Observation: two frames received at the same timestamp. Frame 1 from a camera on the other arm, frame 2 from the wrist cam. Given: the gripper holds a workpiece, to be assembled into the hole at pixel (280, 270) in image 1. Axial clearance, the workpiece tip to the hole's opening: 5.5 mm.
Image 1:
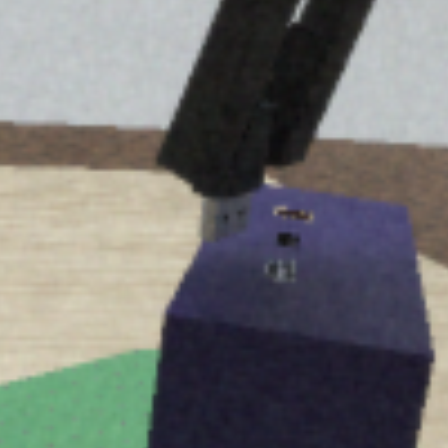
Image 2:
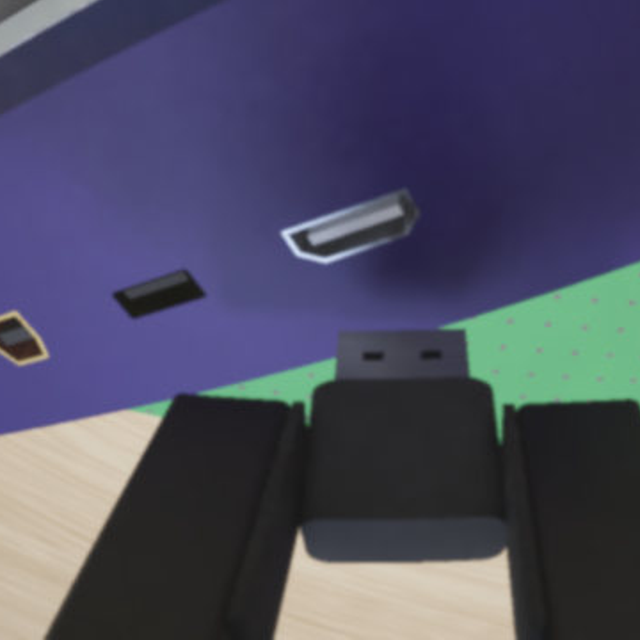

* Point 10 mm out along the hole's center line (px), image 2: [344, 292]
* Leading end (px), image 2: [402, 343]
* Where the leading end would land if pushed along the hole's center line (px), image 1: [216, 260]
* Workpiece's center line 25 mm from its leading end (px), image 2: [404, 531]
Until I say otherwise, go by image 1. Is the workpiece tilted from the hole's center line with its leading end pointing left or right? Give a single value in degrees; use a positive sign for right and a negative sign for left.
-1
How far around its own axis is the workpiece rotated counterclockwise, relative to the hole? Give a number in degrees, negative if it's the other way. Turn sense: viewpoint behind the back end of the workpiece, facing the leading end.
-24
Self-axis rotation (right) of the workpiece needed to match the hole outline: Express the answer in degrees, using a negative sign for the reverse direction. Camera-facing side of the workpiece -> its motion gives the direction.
24
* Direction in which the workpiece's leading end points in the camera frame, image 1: [-0.11, 0.93, 0.36]
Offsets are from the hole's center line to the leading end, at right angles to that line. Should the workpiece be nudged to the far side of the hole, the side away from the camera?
No
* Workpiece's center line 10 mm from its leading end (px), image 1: [227, 184]
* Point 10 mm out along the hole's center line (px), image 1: [287, 221]
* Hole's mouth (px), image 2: [353, 230]
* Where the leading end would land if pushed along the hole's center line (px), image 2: [404, 309]
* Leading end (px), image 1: [220, 233]
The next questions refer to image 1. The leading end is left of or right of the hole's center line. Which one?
Left
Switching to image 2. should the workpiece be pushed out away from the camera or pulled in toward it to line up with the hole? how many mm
pulled in toward the camera, 11.1 mm
